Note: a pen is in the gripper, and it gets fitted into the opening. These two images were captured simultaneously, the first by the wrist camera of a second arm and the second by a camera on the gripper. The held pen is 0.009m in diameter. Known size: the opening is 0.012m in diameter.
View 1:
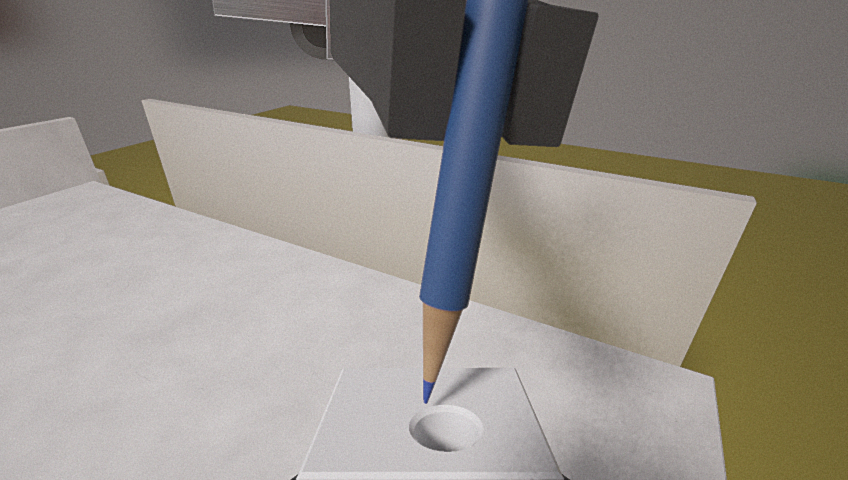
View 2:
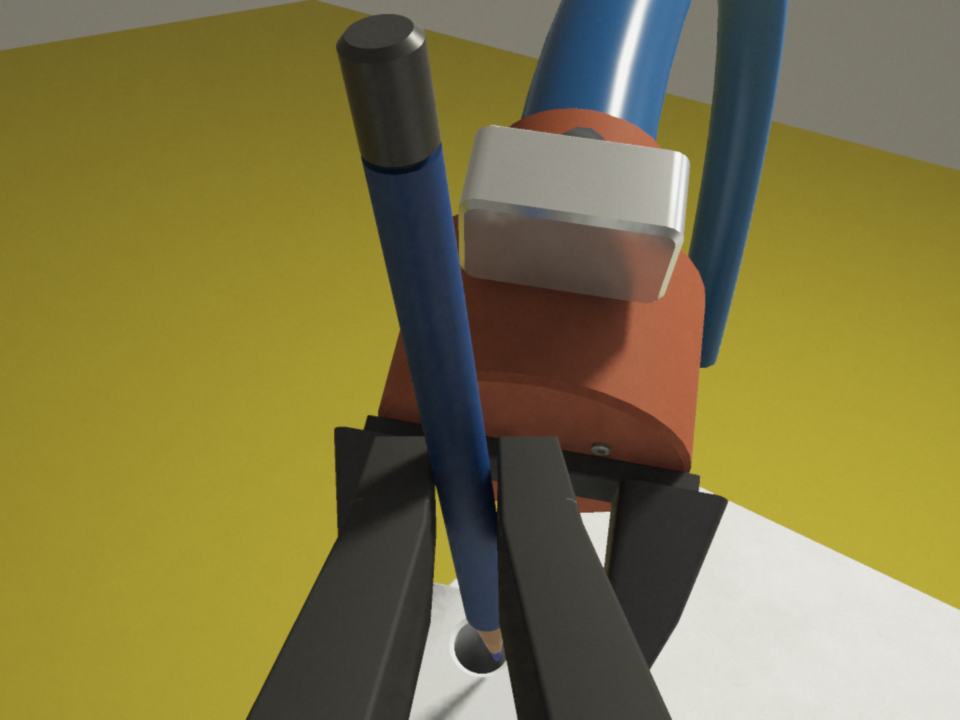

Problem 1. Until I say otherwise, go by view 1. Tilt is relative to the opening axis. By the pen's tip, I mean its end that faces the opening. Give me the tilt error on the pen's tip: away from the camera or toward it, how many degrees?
Away from the camera, 3°

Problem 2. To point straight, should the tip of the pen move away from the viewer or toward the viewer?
toward

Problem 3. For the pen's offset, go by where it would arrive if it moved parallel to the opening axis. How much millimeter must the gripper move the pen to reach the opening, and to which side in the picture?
3.8 mm to the right

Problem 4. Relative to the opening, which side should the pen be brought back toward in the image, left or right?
Right

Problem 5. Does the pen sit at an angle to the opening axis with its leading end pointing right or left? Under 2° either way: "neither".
left

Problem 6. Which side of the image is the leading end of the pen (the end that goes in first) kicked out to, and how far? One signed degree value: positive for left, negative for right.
9°

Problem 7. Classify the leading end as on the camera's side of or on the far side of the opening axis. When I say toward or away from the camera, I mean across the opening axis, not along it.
far side
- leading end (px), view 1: (425, 402)
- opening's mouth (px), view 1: (445, 426)
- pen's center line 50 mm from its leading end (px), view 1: (472, 138)
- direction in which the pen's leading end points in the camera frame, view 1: [-0.15, 0.96, 0.25]
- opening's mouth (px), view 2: (481, 644)
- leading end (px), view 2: (497, 659)
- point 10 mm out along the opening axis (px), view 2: (484, 626)
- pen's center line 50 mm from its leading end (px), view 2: (472, 529)
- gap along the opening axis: 2.8 mm
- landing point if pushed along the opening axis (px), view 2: (496, 663)
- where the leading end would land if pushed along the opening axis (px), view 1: (425, 415)

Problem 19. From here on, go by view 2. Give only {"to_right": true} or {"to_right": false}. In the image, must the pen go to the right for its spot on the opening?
{"to_right": false}
